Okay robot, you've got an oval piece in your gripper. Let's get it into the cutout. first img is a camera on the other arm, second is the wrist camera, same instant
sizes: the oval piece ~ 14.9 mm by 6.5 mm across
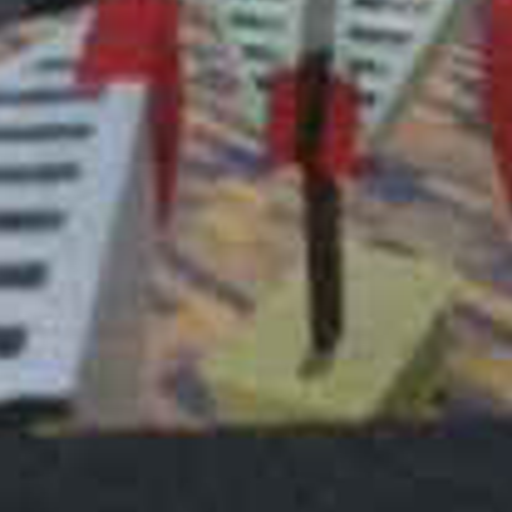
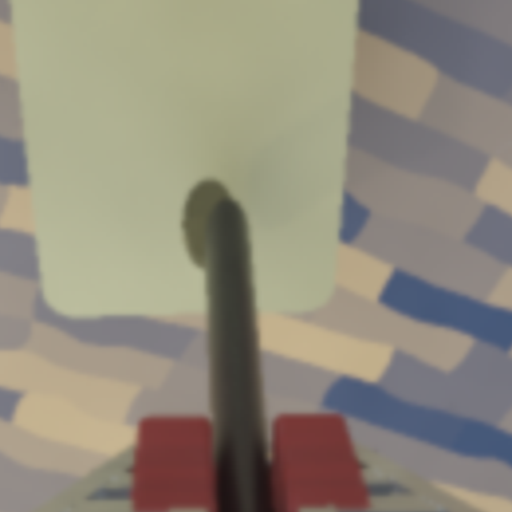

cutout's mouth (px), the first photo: [317, 361]
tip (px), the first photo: [328, 337]
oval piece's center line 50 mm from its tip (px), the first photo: [319, 150]
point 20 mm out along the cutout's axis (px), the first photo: [314, 291]
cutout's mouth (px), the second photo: [209, 226]
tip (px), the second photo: [227, 242]
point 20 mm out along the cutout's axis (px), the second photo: [212, 307]
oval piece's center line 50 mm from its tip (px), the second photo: [243, 502]
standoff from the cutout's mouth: 6.6 mm
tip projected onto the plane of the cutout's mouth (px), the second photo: [225, 217]
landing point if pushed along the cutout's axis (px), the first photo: [329, 360]
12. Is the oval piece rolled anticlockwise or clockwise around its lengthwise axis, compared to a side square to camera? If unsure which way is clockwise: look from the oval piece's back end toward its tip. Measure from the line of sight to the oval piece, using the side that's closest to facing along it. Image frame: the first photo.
clockwise
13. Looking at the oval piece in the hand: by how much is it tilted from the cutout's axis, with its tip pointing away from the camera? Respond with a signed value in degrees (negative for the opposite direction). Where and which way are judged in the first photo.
0
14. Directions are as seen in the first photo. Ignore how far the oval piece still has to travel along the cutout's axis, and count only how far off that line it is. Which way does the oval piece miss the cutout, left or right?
right
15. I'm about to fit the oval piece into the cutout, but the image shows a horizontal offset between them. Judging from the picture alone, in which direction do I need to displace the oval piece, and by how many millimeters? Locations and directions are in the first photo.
Left, 2.8 mm.
